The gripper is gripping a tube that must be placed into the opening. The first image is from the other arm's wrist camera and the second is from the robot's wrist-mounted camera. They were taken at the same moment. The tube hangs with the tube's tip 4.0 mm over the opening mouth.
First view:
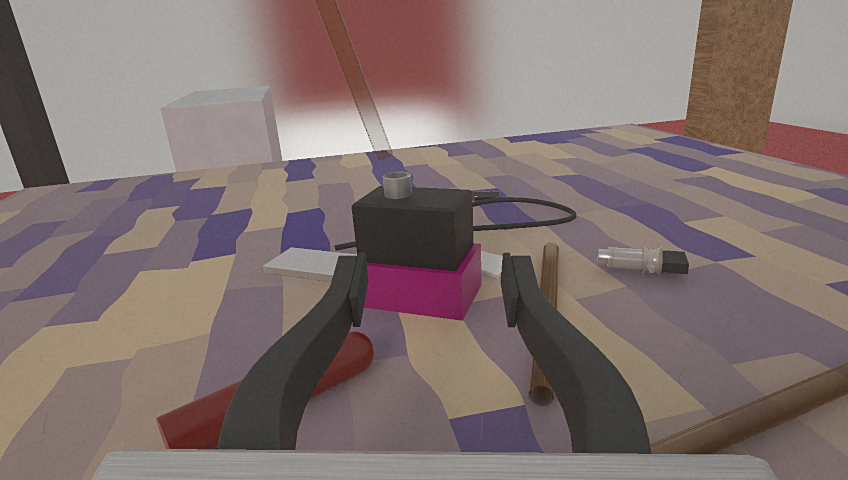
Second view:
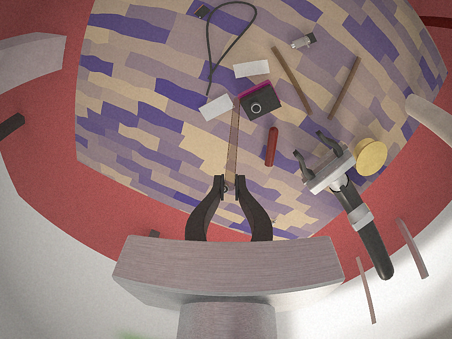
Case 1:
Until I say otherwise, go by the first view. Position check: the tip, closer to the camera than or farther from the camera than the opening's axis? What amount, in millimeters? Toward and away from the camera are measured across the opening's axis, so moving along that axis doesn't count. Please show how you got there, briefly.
The first view: tip at x=384, y=155, opening at x=396, y=175
The second view: tip at x=236, y=99, opening at x=256, y=108
Let g be the gap along the axis, d the offset away from the first view's camera, and s the offset to the right in the first view
s ≈ -5.8 mm
In the first view it looks 12.0 mm out along the axis: 0.97 g + 0.25 d = 12.0
In the second view it looks -19.2 mm out along the axis: 0.3 g - 0.74 d - 0.6 s = -19.2
Solving: g = 4.0 mm, d = 32.3 mm
So: 32.3 mm farther

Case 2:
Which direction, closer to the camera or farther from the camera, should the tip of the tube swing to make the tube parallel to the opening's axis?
closer

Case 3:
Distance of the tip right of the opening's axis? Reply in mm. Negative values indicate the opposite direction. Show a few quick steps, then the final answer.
Tip at x=384, y=155, opening at x=396, y=175
Gap along the axis ≈ 4.0 mm
Pushed straight in, it lands at x=385, y=162
Its miss has a component of 10.0 px left
Scale that way ≈ 1.74 px/mm
Offset = 10.0 / 1.74 = 5.7 mm
So: -5.7

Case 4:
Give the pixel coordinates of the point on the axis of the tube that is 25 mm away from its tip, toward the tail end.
x=370, y=117

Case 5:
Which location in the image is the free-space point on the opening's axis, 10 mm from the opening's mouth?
x=395, y=157

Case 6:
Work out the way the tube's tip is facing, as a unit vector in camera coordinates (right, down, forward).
[0.30, 0.80, 0.53]

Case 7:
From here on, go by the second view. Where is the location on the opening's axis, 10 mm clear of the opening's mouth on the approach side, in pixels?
x=256, y=110

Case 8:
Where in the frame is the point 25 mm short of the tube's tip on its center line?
x=236, y=109

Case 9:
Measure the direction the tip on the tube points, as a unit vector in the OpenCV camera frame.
[0.09, -0.81, 0.58]

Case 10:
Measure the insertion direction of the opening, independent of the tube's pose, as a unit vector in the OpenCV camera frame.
[0.08, -0.59, 0.80]

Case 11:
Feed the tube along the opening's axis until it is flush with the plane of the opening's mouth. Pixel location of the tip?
x=236, y=99

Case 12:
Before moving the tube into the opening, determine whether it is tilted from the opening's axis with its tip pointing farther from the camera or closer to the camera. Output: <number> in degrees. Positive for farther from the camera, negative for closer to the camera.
-18

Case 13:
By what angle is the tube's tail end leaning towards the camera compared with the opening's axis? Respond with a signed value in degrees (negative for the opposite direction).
-18

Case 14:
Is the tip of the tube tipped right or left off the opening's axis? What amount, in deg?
3° right

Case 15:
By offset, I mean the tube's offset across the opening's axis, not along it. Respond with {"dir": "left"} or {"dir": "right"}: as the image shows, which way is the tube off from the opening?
{"dir": "left"}

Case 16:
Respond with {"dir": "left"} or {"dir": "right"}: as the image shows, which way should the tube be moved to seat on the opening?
{"dir": "right"}
